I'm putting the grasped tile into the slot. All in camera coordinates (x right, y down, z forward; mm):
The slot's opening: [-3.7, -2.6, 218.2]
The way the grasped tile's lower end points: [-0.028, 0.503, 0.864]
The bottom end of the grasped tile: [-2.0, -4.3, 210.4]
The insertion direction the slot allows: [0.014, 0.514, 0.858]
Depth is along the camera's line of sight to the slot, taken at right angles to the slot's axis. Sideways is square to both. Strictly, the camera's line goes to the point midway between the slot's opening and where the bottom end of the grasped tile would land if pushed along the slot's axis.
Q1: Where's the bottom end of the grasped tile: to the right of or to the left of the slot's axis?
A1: Right

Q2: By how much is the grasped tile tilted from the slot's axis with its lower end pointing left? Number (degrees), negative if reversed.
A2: 2.4

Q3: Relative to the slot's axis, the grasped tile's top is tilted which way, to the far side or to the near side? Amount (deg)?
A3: Near side, 0.9 degrees

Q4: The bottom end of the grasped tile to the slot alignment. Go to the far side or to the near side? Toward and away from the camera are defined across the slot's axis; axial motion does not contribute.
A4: Far side
